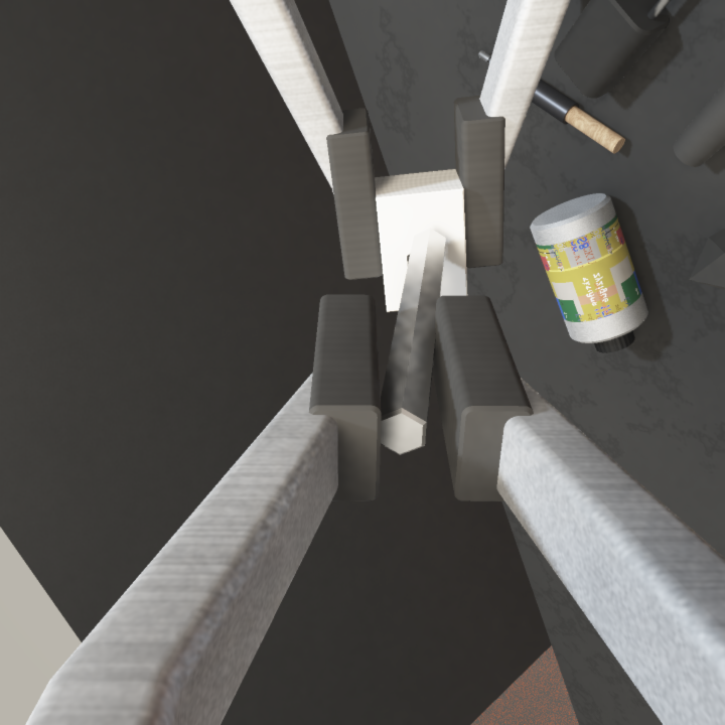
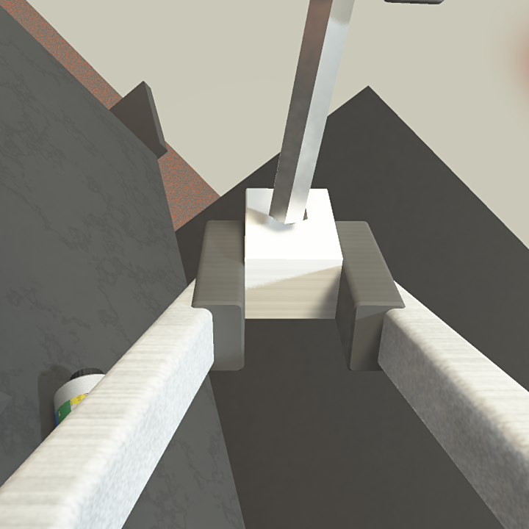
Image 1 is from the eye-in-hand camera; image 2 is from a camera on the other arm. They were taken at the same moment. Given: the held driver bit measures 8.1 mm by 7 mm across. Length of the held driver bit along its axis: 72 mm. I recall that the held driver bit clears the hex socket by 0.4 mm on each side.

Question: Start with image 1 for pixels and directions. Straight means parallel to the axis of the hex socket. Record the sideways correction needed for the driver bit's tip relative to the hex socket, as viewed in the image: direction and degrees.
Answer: Left, 8°
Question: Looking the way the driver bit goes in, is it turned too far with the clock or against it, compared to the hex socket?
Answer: With it
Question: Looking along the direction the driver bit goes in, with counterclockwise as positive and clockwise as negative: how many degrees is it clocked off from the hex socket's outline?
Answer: -7°
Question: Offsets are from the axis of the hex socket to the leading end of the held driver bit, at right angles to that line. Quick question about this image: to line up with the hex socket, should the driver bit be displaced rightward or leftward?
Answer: It should be displaced leftward.
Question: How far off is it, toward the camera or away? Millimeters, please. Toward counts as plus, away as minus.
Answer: +5.3 mm
